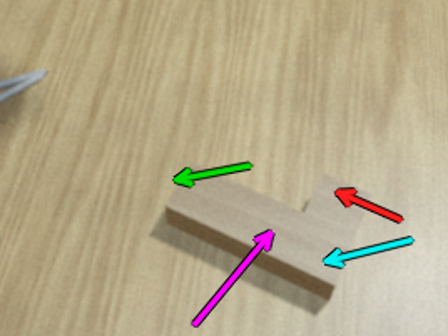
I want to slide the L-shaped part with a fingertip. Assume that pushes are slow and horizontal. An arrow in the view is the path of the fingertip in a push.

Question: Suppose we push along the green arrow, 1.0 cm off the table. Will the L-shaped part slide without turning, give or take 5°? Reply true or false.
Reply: false
